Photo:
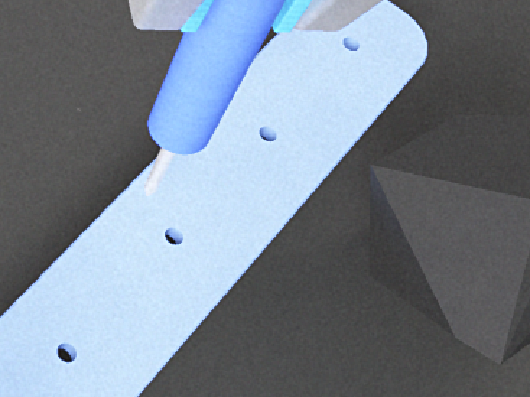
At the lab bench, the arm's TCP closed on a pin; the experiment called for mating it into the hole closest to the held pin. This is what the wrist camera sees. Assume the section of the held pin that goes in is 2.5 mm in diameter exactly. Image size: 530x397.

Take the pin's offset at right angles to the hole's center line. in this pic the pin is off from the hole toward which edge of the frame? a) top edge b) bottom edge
a
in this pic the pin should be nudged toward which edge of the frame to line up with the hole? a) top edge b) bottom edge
b
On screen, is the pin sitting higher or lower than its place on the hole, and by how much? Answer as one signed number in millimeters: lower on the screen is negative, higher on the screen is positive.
+5.1 mm
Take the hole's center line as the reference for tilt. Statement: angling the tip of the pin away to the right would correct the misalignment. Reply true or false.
false
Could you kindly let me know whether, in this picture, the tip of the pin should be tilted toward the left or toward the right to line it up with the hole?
The tip should be tilted toward the left.
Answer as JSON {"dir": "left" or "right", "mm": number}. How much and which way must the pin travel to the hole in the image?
{"dir": "right", "mm": 6.4}
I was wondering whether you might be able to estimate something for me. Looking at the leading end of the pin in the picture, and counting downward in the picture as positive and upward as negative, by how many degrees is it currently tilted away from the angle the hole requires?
+2°
